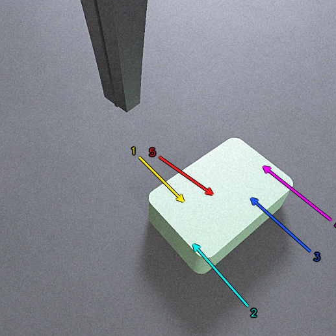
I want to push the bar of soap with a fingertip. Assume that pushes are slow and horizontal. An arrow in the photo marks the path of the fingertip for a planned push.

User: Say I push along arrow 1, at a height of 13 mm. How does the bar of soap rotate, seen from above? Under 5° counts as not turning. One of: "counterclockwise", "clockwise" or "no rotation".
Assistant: counterclockwise
